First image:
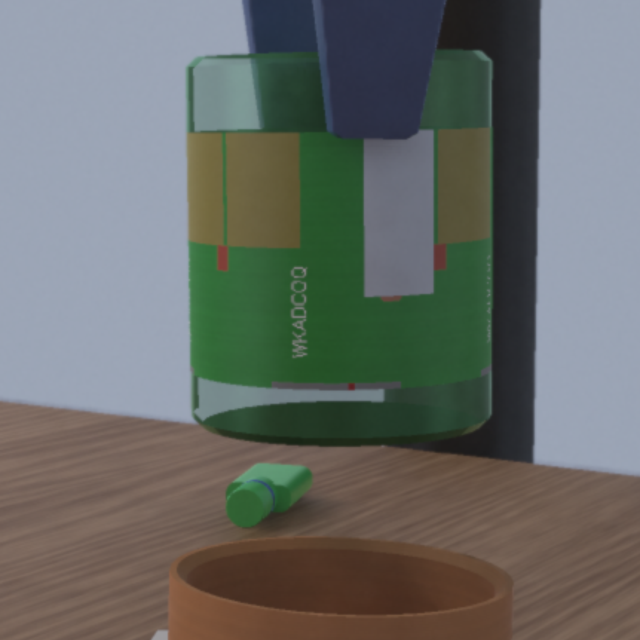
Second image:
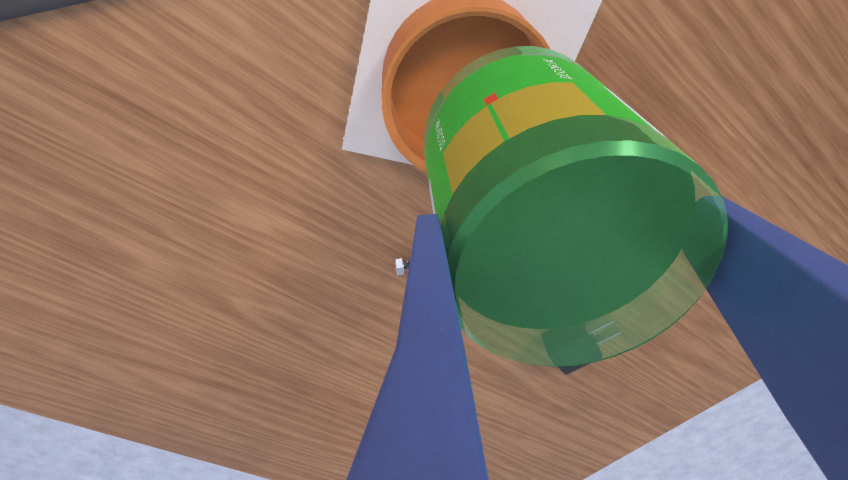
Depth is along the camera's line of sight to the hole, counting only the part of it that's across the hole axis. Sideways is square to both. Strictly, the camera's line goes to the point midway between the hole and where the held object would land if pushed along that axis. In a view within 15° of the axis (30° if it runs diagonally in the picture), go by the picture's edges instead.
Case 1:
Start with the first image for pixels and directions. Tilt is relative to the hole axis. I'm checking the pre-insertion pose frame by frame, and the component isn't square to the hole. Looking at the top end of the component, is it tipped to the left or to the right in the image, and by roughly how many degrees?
To the left, about 2°
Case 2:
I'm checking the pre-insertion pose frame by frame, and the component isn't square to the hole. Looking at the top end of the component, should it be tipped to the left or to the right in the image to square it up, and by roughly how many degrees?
To the right, about 2°
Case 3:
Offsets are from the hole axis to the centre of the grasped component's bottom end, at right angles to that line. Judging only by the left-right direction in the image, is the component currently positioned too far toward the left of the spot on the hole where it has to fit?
Yes
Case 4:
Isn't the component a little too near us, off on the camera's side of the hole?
No
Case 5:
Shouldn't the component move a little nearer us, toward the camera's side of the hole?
Yes
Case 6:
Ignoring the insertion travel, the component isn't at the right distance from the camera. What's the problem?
It's too far from the camera.
